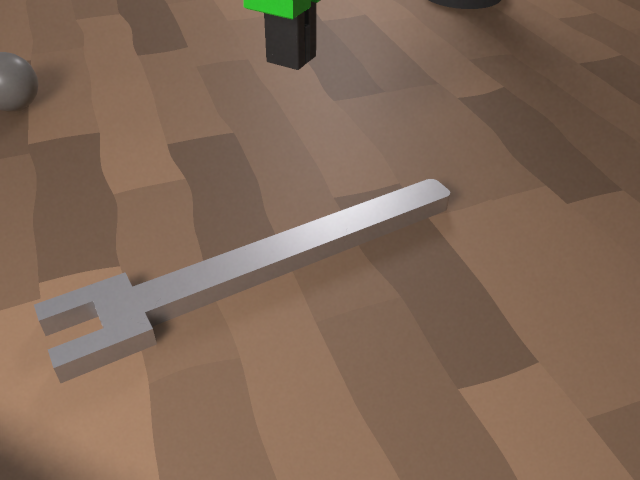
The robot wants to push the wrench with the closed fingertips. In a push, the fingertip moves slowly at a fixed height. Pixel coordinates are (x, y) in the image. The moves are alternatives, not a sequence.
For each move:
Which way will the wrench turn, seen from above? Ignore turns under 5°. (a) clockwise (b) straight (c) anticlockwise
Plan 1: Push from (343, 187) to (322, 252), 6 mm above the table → a
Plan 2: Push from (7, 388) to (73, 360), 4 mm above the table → b
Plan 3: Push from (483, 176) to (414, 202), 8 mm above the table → b
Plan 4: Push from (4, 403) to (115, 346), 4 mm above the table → b
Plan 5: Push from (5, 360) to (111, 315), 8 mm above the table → b
